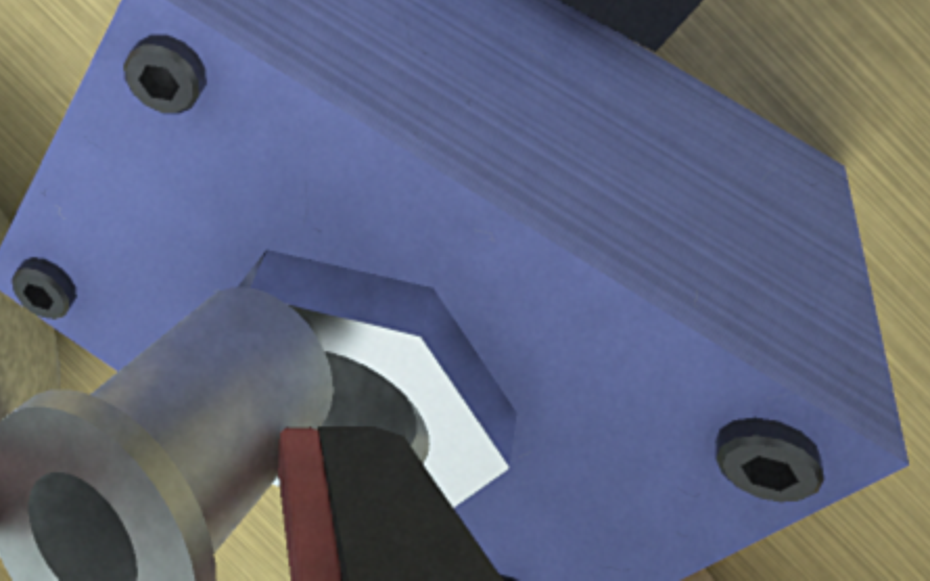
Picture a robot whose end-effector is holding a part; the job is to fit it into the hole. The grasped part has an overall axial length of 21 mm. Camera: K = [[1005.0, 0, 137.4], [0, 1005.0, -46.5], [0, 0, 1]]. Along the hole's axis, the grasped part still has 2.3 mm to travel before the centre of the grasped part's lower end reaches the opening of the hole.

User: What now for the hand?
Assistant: Swing the part's rear end 14.5 degrees right and 14.3 degrees away from the camera, pivoting on its tip. Move the part 7 mm right and 5 mm away from the camera. Then slide it straight in.

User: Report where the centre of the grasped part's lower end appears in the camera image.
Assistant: (259, 363)

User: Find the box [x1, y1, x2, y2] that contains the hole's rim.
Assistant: [261, 359, 413, 472]

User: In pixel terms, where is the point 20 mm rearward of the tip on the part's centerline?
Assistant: (94, 526)

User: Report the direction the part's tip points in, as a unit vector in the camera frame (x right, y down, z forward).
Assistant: [0.59, -0.16, 0.80]

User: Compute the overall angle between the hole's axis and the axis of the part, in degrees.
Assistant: 20.2 degrees
